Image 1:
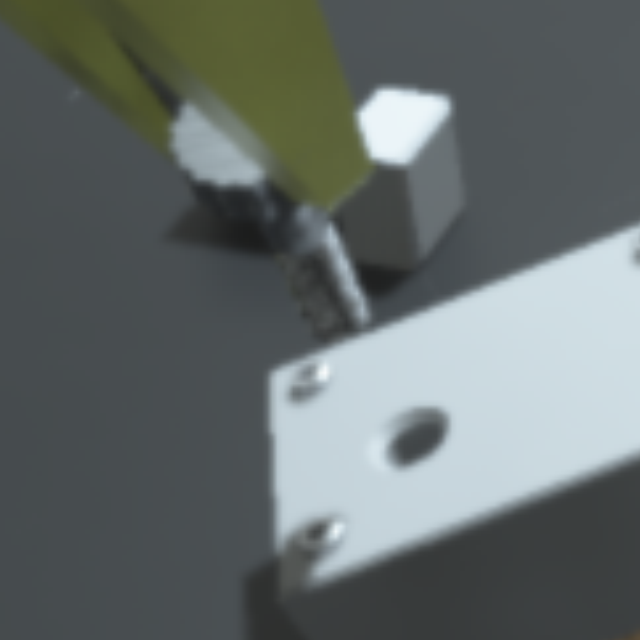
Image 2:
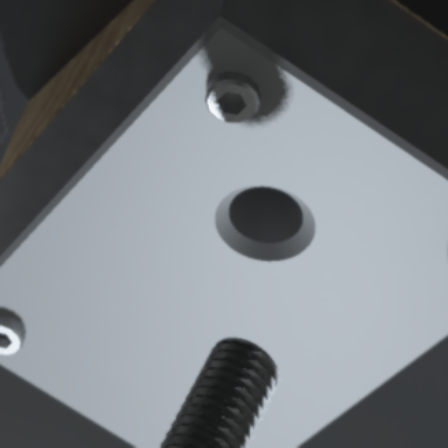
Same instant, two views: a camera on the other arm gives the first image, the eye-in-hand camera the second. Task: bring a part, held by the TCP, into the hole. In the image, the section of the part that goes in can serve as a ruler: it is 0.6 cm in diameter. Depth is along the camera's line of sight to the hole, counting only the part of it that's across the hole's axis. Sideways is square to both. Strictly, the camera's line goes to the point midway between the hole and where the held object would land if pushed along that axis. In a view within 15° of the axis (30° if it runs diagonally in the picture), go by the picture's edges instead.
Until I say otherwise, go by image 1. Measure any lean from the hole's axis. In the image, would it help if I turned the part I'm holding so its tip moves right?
Yes
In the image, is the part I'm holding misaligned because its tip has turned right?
No
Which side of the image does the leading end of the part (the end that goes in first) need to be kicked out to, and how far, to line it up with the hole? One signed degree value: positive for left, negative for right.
-6°
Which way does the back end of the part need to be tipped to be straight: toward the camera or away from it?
The back end needs to be tipped away from the camera.
